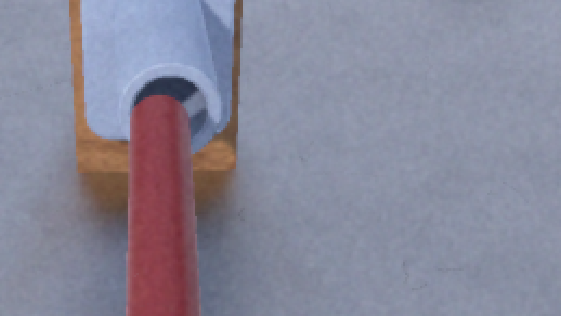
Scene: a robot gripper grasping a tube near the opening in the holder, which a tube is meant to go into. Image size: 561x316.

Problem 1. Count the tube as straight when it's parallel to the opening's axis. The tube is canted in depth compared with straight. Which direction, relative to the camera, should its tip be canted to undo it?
Away from the camera

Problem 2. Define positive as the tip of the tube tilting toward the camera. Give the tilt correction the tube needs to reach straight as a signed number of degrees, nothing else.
-1.8

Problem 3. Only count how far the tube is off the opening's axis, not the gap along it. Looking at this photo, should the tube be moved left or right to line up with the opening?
It should be moved right.

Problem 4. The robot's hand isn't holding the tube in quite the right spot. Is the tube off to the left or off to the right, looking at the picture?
It's off to the left.

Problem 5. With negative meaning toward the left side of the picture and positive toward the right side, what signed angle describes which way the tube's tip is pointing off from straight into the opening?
+2.5°

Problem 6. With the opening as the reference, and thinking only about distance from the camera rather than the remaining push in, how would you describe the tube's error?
Closer to the camera than the target

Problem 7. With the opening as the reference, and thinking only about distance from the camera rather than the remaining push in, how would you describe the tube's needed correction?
Further from the camera

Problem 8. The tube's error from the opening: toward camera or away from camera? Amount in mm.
Toward camera, 2.8 mm.
